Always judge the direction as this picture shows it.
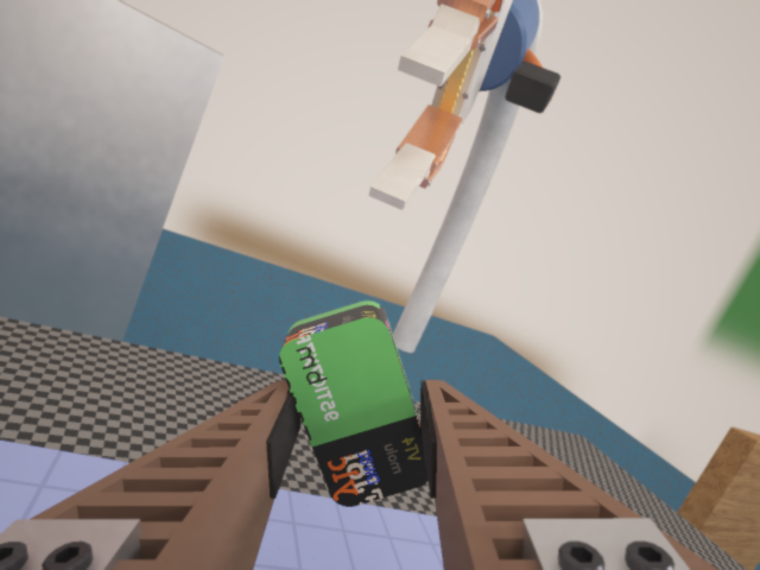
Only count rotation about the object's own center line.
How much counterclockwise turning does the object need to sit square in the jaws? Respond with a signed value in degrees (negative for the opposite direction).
-16

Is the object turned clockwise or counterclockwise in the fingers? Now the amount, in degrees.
16° counterclockwise
